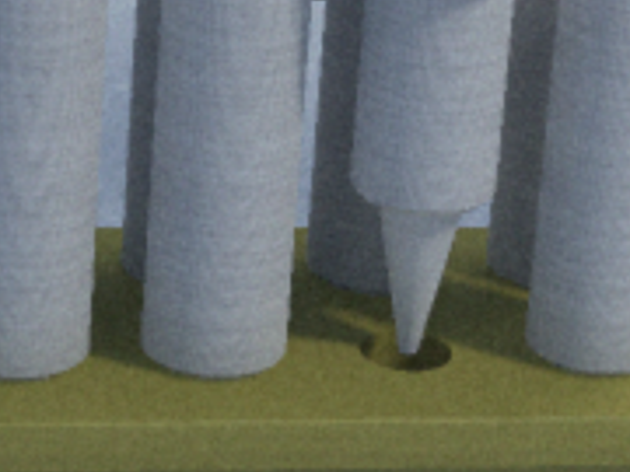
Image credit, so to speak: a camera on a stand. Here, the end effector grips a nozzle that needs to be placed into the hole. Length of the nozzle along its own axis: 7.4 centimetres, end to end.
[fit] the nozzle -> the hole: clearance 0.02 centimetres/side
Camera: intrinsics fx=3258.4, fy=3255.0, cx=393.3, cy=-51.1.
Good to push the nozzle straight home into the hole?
Yes. It's lined up and straight, so slide it straight in.
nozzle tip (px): (407, 350)
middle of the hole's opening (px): (405, 351)
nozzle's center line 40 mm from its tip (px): (436, 28)
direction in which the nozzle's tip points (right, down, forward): [-0.08, 0.95, 0.31]
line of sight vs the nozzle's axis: 65°
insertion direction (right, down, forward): [-0.08, 0.95, 0.31]
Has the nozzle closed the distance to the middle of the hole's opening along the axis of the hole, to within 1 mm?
yes
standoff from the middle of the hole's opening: 0.0002 m
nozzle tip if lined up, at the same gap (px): (406, 349)
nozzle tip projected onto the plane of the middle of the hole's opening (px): (407, 351)
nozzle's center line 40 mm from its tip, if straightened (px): (436, 28)
